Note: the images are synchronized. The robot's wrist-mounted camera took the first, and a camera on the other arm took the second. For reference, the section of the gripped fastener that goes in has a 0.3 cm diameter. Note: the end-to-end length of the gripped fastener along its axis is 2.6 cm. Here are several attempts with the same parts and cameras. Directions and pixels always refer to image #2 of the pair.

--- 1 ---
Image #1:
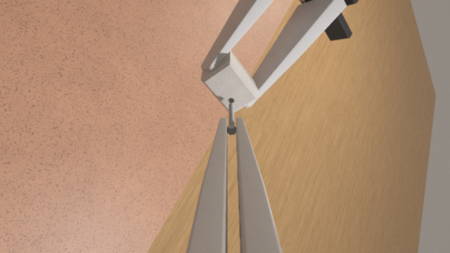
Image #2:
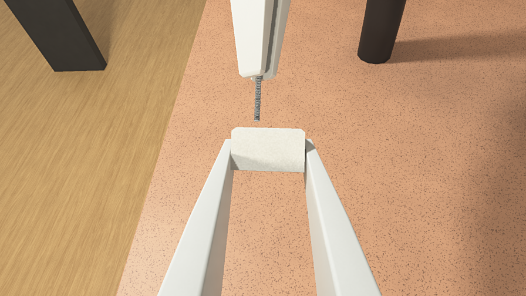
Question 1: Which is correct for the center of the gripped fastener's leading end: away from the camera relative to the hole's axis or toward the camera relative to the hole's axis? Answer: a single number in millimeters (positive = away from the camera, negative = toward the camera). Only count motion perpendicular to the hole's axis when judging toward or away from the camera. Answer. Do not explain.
0.0

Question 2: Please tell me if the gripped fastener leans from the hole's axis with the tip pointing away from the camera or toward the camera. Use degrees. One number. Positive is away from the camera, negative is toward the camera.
0

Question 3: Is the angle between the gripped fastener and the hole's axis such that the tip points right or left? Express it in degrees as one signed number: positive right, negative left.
0
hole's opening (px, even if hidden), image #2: (256, 131)

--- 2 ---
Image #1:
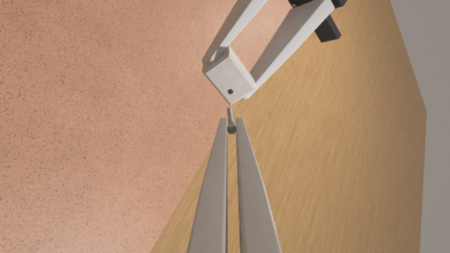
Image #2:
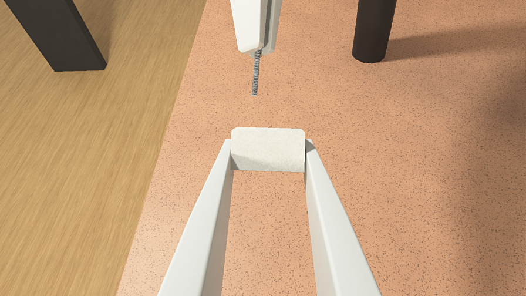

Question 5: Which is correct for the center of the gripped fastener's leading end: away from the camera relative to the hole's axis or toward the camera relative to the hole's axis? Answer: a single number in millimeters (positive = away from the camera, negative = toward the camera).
2.9

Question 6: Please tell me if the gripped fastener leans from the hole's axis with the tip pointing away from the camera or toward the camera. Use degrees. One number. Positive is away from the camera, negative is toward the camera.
4

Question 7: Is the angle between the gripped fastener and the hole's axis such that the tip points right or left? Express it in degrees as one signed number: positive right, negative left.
-2
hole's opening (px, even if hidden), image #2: (256, 131)

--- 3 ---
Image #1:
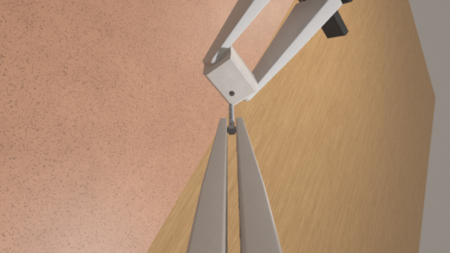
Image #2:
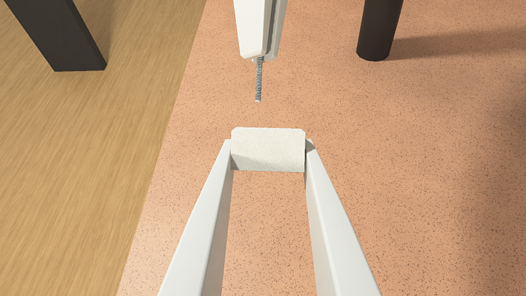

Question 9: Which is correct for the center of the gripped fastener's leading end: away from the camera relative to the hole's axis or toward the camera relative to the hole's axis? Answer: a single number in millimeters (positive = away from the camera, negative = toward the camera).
0.4

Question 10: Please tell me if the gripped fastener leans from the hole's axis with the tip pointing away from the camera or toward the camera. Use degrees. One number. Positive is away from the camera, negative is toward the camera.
0

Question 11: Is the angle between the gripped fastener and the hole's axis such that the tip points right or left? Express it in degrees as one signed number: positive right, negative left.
0
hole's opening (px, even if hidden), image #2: (256, 131)

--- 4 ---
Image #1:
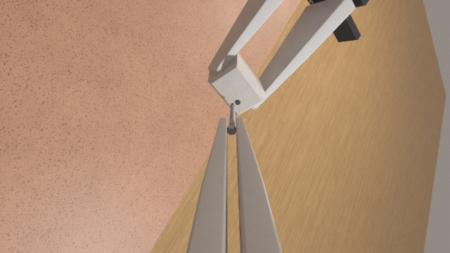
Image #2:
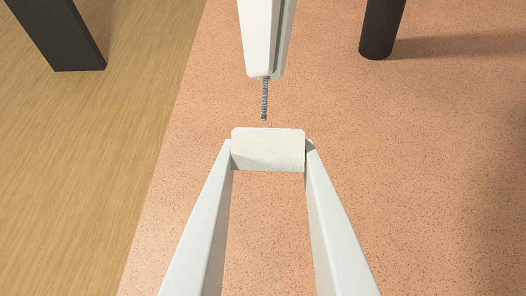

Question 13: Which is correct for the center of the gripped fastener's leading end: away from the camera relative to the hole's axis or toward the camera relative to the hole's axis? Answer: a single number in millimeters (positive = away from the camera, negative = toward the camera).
1.0

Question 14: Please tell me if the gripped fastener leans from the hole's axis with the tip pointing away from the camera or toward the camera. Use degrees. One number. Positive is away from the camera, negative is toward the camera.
-1

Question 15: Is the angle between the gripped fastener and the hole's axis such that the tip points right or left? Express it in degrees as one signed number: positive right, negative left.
-1
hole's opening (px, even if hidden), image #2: (256, 131)

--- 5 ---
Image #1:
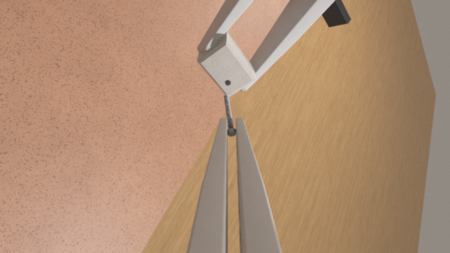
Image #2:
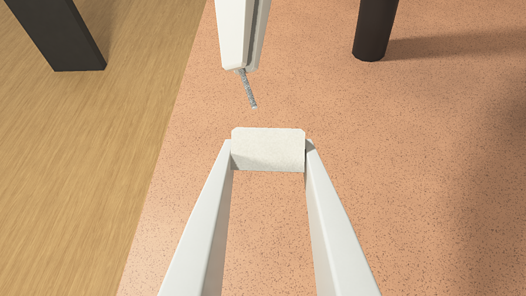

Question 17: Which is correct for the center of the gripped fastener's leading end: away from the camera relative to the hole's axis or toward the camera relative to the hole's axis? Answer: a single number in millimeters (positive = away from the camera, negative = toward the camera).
2.3

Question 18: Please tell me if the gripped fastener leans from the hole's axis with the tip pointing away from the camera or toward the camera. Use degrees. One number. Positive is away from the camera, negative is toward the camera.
-9

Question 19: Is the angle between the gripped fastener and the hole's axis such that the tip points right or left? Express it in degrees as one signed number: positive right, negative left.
21
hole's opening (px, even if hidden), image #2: (256, 131)
